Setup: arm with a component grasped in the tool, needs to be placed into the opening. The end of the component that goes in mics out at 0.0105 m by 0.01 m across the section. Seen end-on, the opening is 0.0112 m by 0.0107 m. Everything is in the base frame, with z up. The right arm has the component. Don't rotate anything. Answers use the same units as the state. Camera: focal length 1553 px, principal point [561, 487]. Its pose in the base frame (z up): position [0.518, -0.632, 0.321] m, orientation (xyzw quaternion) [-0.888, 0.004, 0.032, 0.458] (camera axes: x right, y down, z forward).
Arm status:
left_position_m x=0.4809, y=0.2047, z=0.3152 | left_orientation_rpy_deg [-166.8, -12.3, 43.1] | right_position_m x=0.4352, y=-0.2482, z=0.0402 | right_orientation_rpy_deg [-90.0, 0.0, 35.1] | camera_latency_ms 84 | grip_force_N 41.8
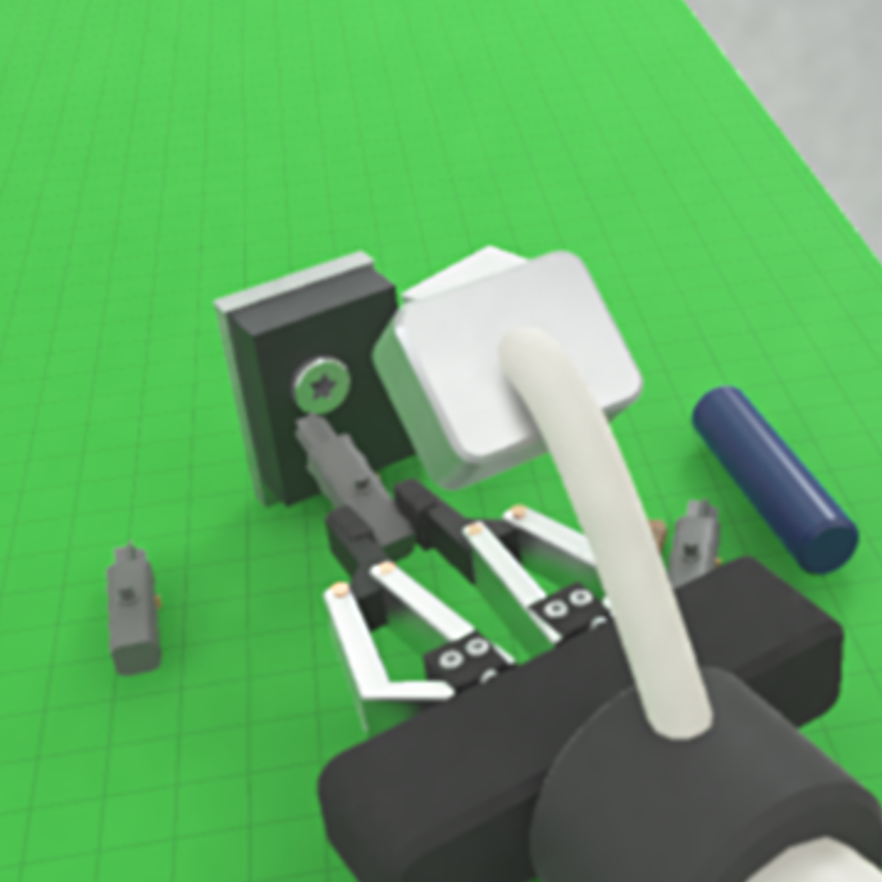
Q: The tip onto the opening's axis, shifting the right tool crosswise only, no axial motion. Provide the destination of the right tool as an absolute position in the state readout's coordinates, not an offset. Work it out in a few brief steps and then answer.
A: Now at x=0.4352, y=-0.2482, z=0.0402
Move by x=0.0118, y=0.0083, z=-0.0011
x: 0.4352 + 0.0118 = 0.4470
y: -0.2482 + 0.0083 = -0.2399
z: 0.0402 - 0.0011 = 0.0391
So: x=0.4470, y=-0.2399, z=0.0391

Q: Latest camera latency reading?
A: 84 ms
